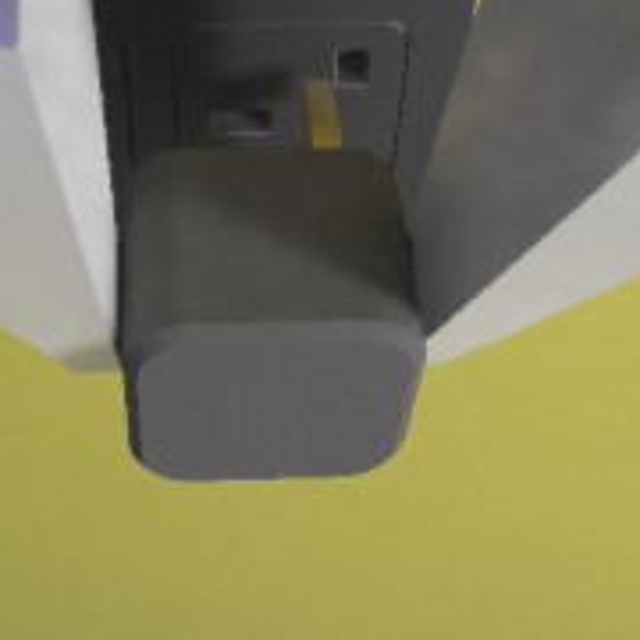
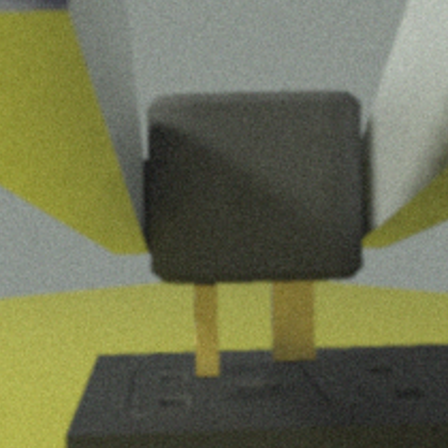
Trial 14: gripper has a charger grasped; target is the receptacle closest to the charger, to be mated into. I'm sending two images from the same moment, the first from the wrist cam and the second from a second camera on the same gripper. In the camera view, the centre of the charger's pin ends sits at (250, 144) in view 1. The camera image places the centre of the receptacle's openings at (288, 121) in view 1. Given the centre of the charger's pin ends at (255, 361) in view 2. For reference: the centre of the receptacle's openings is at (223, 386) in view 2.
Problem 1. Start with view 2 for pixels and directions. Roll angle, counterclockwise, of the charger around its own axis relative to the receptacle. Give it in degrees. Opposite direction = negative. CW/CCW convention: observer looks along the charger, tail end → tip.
-1
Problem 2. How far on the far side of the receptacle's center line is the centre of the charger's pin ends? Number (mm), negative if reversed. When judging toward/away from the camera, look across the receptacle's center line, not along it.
0.8
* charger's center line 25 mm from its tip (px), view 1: (260, 268)
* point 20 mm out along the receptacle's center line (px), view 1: (299, 215)
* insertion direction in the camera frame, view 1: [-0.03, -0.82, 0.57]
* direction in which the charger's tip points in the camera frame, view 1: [-0.03, -0.82, 0.57]
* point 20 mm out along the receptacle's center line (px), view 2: (220, 283)
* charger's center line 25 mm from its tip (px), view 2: (252, 233)
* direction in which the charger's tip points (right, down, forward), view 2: [0.02, 1.00, 0.06]
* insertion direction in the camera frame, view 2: [0.02, 1.00, 0.06]
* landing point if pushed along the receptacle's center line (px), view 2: (255, 384)
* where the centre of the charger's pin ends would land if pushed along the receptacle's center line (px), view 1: (249, 124)
